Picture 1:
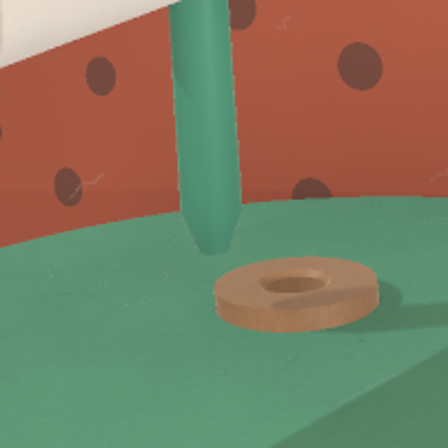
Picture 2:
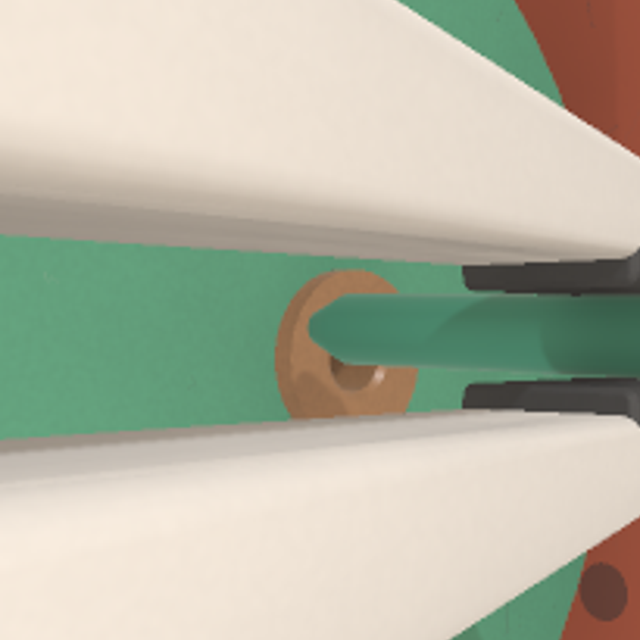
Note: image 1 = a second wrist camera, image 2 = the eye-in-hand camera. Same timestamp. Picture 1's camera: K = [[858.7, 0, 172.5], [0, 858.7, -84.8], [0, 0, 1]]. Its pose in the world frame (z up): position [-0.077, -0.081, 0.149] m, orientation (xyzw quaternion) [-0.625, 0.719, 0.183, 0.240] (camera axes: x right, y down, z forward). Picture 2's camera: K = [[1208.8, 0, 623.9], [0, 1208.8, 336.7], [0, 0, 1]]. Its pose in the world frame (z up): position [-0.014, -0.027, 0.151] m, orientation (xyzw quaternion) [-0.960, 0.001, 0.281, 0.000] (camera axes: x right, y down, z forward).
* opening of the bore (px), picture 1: (294, 280)
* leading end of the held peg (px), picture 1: (213, 250)
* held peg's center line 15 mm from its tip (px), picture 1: (205, 111)
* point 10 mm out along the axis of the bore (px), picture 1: (284, 193)
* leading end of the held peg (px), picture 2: (320, 327)
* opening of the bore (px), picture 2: (358, 357)
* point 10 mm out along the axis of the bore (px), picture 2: (428, 358)
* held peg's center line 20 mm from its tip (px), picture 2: (484, 332)
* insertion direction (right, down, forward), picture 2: [-0.84, 0.00, 0.54]
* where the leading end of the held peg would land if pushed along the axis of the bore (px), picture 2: (275, 327)
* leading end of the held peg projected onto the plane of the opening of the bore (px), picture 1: (220, 310)
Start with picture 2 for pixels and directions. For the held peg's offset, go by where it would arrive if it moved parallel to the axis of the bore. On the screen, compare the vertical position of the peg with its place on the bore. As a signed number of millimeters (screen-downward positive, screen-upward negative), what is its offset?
-3 mm
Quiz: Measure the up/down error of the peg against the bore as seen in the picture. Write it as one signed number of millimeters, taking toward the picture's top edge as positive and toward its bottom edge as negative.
+3 mm
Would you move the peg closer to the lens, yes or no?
No
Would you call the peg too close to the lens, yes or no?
Yes
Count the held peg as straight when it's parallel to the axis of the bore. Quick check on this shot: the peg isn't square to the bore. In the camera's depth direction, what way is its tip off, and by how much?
Toward the camera, 2°
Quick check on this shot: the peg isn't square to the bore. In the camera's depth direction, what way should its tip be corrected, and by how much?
Away from the camera, 2°
